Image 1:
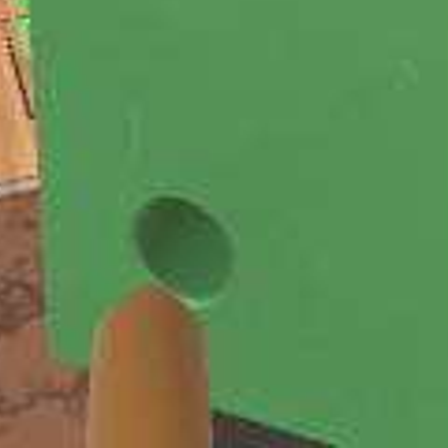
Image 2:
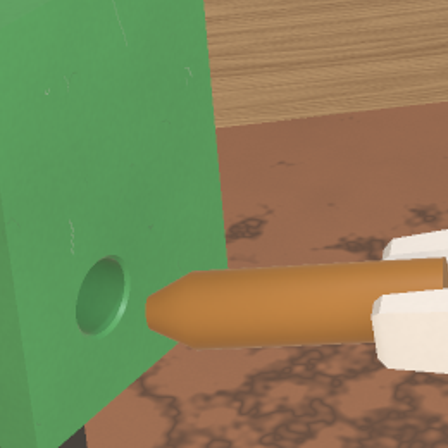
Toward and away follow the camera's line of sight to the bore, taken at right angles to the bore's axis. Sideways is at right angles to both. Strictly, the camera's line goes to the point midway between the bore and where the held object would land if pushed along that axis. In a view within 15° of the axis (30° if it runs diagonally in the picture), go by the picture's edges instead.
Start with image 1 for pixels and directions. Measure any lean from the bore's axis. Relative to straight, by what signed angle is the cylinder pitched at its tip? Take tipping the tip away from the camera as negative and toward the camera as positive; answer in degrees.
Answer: -18°
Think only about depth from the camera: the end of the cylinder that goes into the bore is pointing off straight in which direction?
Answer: Away from the camera
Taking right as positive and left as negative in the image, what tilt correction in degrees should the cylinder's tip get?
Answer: 18°
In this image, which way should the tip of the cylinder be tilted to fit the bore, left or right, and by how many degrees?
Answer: Right, 18 degrees
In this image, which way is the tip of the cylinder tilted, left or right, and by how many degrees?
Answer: Left, 18 degrees
